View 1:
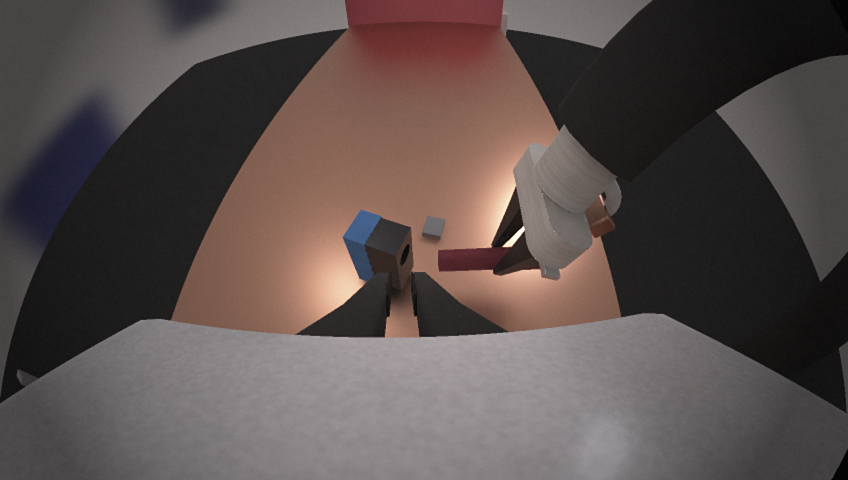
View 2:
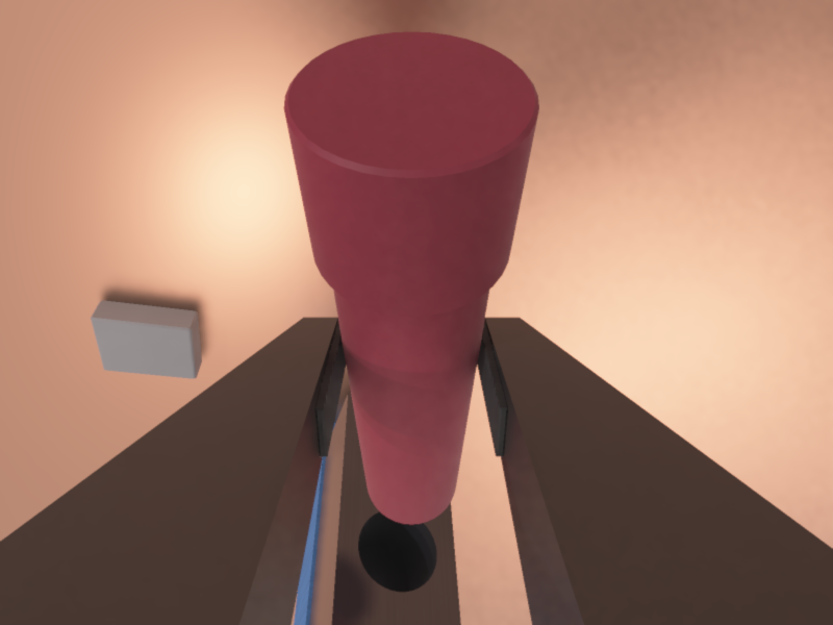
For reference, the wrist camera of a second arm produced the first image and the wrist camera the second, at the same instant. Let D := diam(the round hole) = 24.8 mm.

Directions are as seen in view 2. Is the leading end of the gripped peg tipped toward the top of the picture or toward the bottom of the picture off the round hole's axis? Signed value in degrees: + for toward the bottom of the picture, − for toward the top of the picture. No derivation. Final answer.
-10

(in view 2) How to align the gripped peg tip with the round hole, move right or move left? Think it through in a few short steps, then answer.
Leading end at [411, 478], round hole at [398, 548]
Gap along the axis ≈ 36.2 mm
Pushed straight in, it lands at [373, 540]
Its miss has a component of 25.5 px left
Scale that way ≈ 3.24 px/mm
Offset = 25.5 / 3.24 = 7.9 mm
Answer: Right

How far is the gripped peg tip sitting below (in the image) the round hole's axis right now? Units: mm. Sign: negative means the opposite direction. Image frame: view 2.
-1.4

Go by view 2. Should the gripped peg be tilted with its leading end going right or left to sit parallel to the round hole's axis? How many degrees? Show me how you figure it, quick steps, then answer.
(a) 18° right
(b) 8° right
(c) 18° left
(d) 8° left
Leading end at [411, 478]
50 mm back along its center line: [411, 378]
If it were straight, that would be at [489, 351]
The difference has a component of 76.4 px left
At about 4.9 px/mm, that's 76.4 / 4.9 = 15.6 mm
Its rear end leans asin(15.6 / 50) = 18° that way, so its leading end points right
Answer: c

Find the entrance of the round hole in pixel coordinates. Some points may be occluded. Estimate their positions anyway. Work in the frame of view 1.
[405, 254]

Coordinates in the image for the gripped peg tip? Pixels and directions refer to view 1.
[439, 260]

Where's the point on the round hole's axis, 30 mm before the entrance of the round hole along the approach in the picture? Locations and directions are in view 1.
[431, 264]

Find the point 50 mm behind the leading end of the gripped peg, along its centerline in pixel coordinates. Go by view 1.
[486, 258]

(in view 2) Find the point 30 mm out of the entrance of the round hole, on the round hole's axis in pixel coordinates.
[432, 499]

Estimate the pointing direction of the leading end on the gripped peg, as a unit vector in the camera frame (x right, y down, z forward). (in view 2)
[0.00, 0.62, 0.79]

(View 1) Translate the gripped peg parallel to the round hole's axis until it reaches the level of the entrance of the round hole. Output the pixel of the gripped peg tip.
[408, 250]
